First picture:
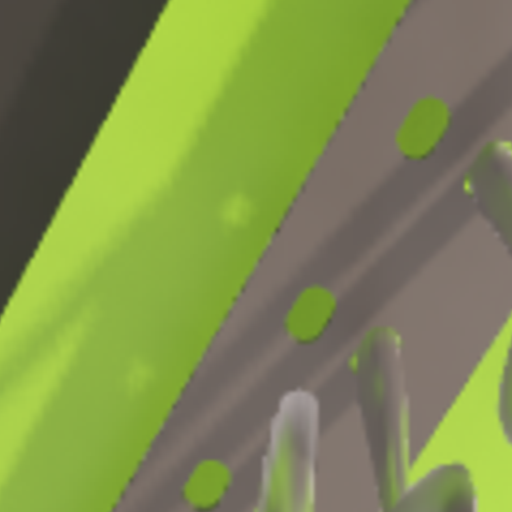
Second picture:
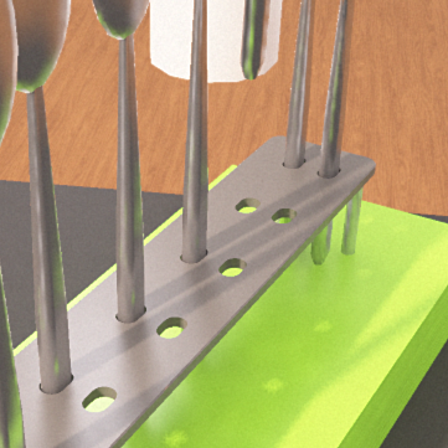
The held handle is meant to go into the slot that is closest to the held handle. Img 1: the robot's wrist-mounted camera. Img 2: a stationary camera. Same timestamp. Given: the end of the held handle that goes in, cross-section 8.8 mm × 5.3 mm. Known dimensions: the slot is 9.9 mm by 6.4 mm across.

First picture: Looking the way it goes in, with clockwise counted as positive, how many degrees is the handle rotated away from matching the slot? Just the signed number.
-10
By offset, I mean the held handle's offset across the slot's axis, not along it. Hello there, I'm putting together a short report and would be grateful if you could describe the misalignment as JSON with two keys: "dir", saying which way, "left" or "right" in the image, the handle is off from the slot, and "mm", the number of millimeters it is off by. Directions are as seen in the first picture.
{"dir": "left", "mm": 2.1}
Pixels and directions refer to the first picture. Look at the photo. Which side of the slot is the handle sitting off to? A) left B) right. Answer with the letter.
A
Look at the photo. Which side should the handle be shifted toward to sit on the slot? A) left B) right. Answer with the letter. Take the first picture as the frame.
B
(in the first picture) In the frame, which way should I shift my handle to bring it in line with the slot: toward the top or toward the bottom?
bottom
